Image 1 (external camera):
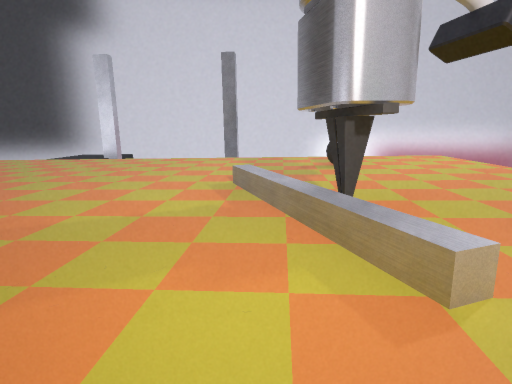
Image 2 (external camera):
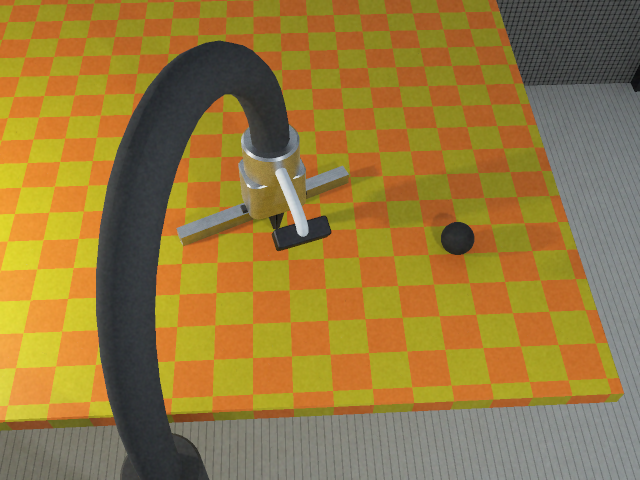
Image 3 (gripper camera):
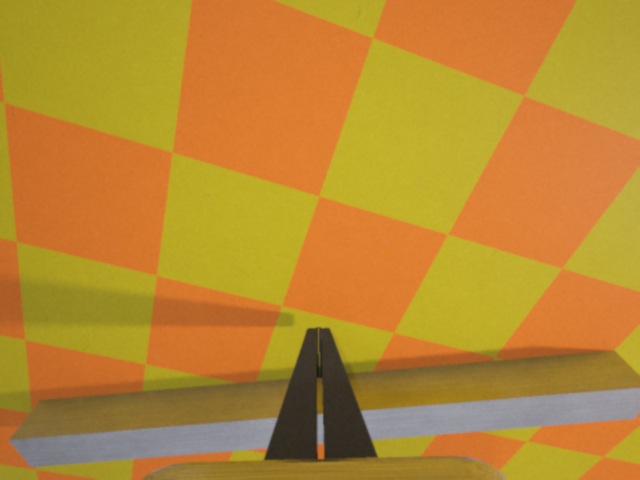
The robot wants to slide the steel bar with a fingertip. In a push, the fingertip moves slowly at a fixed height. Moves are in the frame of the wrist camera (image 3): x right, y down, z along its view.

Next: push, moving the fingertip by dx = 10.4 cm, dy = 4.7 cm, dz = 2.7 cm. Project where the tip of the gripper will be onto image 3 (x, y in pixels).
[541, 417]

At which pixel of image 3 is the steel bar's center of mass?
[321, 408]

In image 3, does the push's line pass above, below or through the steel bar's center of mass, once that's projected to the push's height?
Above it

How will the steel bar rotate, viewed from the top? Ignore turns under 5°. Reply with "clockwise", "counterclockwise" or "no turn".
clockwise
